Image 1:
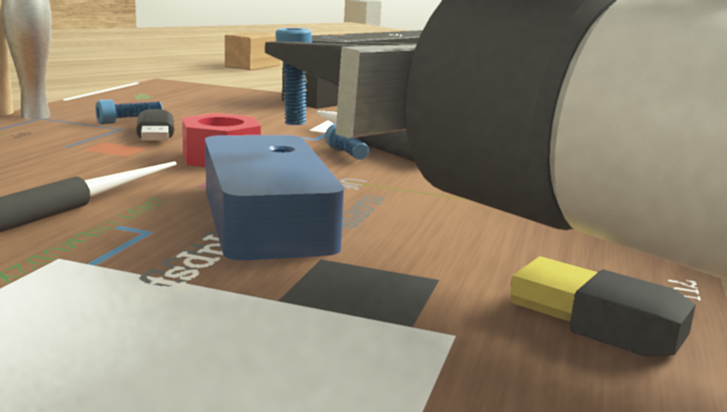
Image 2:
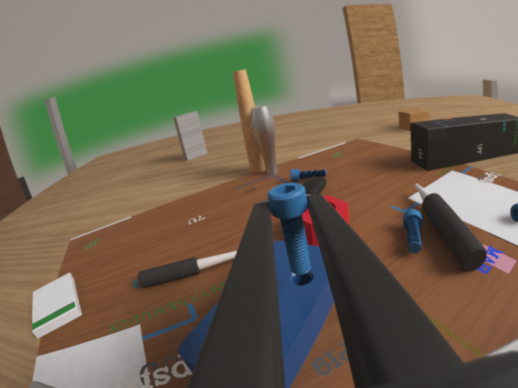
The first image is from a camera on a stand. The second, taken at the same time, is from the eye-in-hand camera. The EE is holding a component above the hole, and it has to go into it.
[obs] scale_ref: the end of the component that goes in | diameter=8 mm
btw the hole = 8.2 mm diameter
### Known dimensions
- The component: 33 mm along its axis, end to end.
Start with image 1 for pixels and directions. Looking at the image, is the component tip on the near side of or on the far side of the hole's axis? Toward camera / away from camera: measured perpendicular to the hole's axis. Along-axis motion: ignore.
near side
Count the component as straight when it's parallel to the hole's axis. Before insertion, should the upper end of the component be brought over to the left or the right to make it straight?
right
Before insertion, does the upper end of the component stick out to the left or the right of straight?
left
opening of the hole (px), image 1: [281, 149]
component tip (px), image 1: [295, 123]
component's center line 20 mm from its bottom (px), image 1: [294, 66]
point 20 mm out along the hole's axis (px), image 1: [282, 94]
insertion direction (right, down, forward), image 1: [-0.05, 0.95, 0.31]
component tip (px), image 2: [300, 268]
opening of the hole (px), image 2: [301, 277]
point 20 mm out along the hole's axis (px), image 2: [296, 238]
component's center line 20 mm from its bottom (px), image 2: [292, 223]
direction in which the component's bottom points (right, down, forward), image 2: [0.22, 0.90, 0.37]
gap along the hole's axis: 11.0 mm
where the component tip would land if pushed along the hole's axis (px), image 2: [303, 289]
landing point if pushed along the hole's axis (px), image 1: [294, 153]
